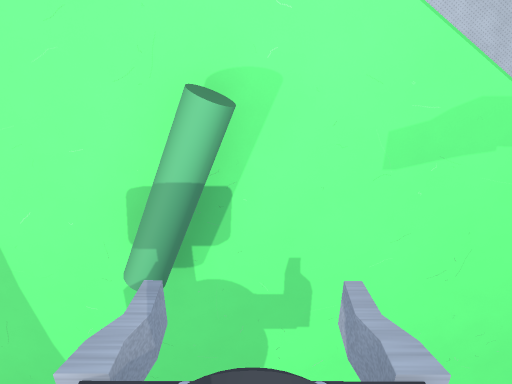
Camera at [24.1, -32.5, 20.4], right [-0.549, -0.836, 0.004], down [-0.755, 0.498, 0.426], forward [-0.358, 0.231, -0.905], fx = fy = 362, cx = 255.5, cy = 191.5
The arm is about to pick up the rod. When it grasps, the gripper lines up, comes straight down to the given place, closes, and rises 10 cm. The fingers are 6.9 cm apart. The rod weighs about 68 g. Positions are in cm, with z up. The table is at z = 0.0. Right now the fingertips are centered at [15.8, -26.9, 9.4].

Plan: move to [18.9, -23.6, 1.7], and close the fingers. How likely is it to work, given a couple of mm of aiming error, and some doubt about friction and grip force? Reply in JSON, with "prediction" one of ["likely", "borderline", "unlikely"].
{"prediction": "borderline"}

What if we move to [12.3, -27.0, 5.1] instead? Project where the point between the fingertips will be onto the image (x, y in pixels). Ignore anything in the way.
[291, 289]

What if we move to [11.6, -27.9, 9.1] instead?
[324, 352]

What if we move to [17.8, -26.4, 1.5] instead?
[226, 188]
